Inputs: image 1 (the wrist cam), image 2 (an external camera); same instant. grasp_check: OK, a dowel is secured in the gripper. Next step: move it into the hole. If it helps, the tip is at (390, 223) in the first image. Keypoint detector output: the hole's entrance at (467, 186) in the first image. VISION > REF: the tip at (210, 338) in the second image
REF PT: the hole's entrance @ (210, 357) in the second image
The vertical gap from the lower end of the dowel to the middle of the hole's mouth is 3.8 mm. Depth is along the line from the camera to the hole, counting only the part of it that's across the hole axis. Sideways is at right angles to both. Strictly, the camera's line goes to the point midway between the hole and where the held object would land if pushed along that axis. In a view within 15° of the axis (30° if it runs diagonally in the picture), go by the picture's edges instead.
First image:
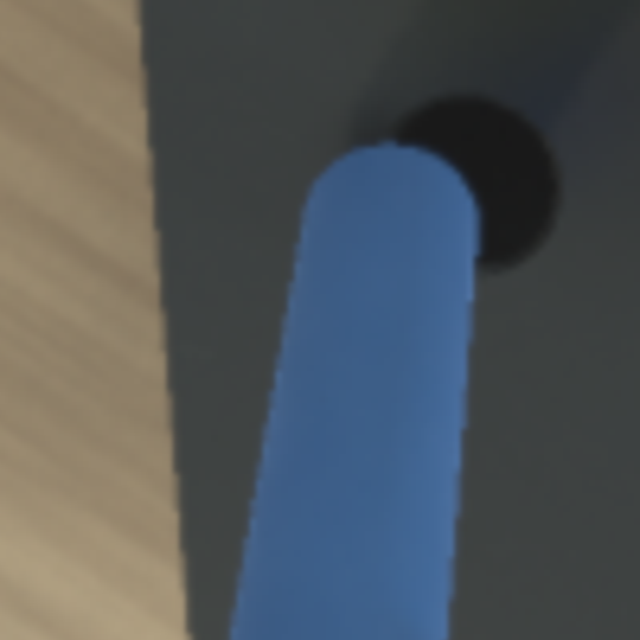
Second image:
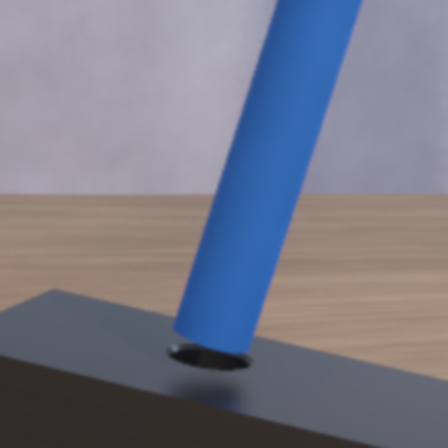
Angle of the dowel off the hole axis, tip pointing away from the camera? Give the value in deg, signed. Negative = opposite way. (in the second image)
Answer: -2
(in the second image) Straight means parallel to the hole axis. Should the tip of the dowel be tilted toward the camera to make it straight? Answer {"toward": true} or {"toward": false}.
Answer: {"toward": false}
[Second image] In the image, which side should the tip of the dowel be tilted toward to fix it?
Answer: Right
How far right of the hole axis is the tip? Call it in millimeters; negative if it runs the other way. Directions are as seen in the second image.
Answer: 0
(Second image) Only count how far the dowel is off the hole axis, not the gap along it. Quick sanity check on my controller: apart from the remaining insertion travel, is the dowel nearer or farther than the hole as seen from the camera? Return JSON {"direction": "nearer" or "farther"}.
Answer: {"direction": "nearer"}
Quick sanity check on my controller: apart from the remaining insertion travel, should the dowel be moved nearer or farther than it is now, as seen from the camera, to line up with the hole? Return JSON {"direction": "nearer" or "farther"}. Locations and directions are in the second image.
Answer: {"direction": "farther"}
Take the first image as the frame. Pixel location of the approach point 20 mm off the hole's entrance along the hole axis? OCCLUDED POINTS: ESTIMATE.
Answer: (417, 283)
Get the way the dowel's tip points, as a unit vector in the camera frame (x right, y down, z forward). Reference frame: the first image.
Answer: [0.07, -0.58, 0.81]
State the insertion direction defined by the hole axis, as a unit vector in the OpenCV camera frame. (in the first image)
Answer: [0.18, -0.45, 0.87]
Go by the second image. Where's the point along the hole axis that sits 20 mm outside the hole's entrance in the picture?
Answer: (229, 212)
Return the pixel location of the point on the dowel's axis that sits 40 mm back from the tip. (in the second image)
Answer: (303, 50)
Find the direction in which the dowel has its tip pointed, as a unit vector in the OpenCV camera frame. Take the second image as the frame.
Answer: [-0.31, 0.94, 0.16]
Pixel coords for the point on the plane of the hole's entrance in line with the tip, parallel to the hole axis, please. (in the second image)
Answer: (207, 366)
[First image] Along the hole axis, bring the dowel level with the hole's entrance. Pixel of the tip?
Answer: (400, 206)
